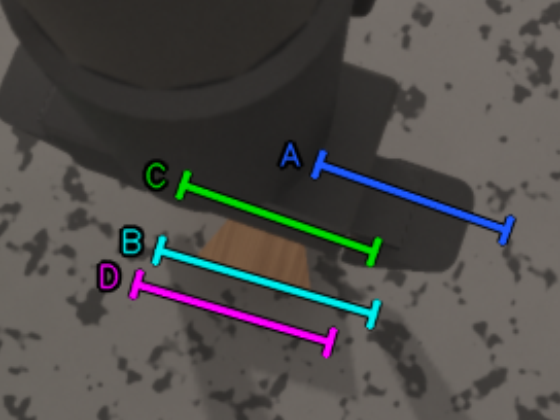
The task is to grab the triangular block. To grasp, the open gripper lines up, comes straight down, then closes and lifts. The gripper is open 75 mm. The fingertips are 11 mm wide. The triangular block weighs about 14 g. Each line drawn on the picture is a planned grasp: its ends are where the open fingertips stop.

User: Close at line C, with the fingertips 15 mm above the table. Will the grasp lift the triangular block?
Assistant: Yes
